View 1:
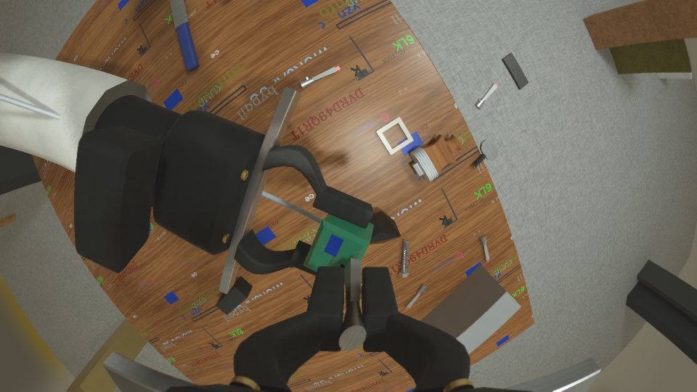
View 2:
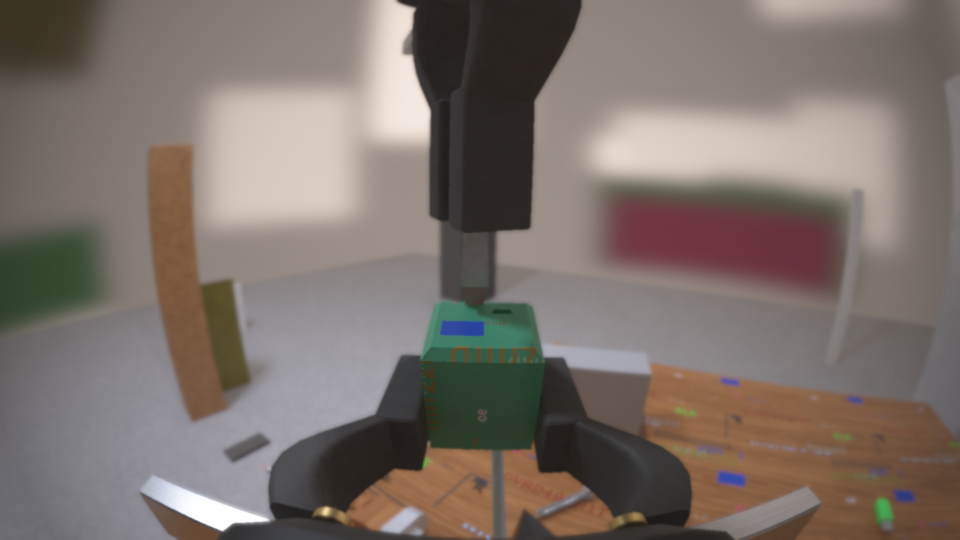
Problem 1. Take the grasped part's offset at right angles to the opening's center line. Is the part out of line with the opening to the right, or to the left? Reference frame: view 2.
left
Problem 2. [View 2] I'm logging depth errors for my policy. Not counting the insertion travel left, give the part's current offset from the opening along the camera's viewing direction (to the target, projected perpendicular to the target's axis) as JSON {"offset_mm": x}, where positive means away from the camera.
{"offset_mm": 3.0}
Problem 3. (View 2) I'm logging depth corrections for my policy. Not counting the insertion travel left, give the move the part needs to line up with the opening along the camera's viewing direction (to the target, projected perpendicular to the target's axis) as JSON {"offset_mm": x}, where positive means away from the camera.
{"offset_mm": -3.0}
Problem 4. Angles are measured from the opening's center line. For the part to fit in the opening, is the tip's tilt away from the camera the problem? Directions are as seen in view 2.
No
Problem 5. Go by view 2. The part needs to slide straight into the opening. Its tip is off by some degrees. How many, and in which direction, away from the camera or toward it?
8 degrees, toward the camera.
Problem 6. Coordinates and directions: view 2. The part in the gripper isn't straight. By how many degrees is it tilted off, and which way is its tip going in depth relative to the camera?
8°, tip toward the camera
